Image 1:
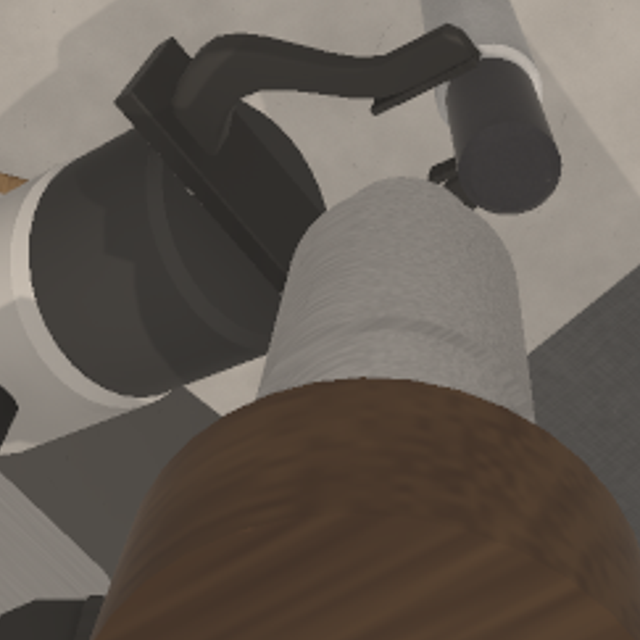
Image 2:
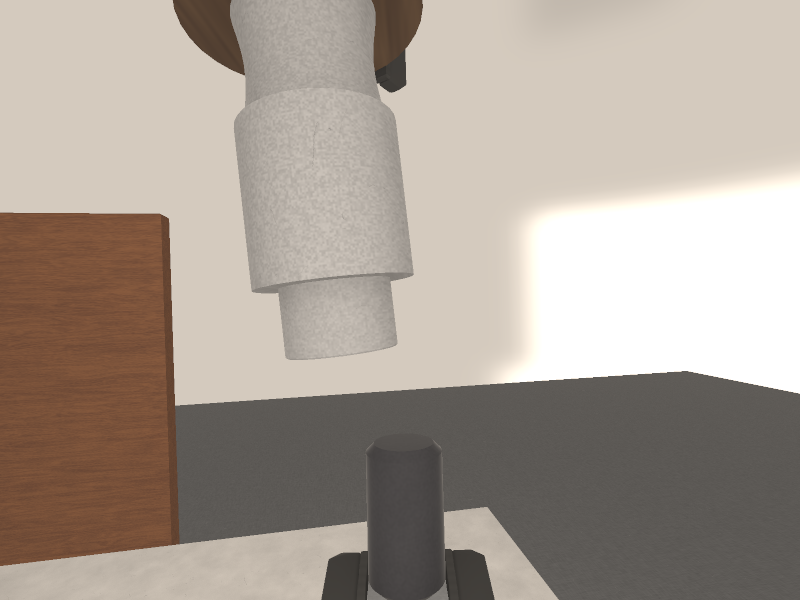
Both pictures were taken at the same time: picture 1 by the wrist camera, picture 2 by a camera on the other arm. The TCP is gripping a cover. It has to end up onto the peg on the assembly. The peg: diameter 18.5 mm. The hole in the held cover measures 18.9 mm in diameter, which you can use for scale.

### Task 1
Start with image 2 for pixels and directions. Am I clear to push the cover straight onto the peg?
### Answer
Not yet. Tilt the cover's back end 5 deg to the right, pivoting on its leading end. Shift the cover 13.1 mm to the right and 14.7 mm further from the camera. Then slide it straight on.
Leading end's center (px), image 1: (405, 244)
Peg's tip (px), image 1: (511, 174)
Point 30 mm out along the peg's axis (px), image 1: (538, 272)
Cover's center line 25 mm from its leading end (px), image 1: (399, 337)
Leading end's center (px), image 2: (342, 350)
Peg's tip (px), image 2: (403, 441)
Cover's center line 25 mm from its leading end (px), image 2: (329, 231)
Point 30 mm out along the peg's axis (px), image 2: (400, 317)
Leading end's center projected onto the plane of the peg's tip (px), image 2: (344, 465)
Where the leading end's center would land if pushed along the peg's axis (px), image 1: (399, 171)
